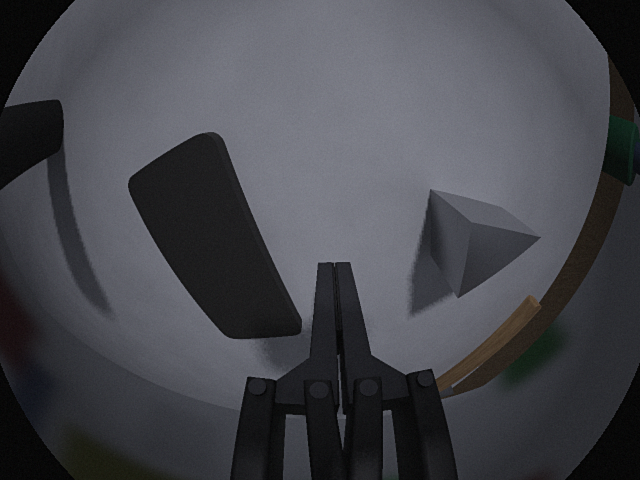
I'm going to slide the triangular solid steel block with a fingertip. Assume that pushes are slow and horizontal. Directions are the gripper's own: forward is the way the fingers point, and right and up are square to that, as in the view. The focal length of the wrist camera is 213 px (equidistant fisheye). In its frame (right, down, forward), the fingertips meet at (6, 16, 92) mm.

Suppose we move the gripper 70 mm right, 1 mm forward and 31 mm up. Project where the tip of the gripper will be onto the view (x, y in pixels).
(487, 214)

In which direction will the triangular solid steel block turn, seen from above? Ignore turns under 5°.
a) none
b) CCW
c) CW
c
